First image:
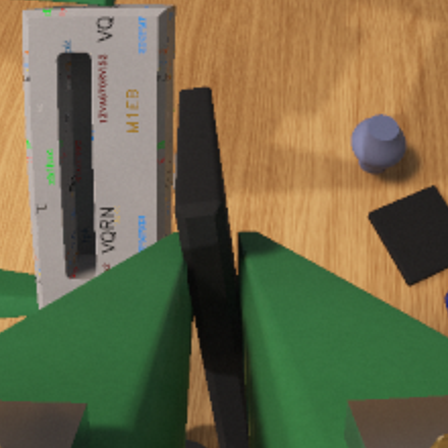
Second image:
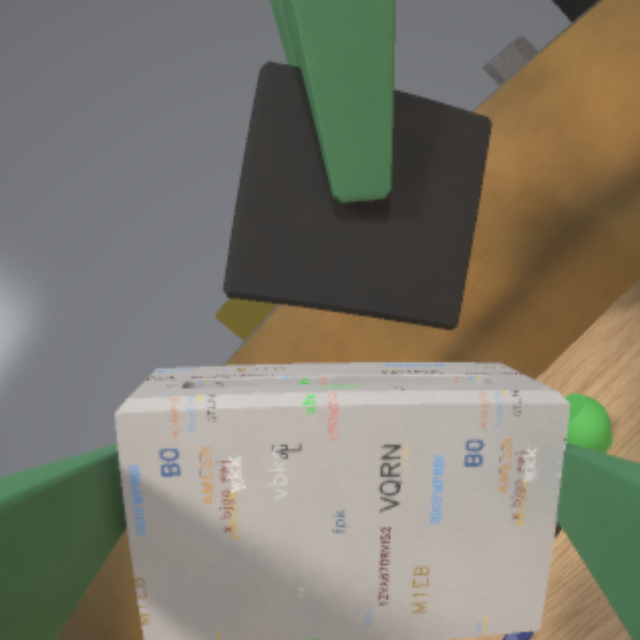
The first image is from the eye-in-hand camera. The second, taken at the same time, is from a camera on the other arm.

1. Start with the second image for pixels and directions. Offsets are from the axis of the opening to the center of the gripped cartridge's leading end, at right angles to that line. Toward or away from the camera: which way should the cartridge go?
Toward the camera
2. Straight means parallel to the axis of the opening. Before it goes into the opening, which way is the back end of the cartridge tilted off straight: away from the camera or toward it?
The back end is tilted 2° away from the camera.
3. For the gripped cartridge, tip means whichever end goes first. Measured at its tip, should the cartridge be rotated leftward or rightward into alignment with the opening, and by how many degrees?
Rightward, 9°
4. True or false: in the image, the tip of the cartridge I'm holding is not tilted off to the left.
False
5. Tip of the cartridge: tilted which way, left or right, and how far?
9° to the left
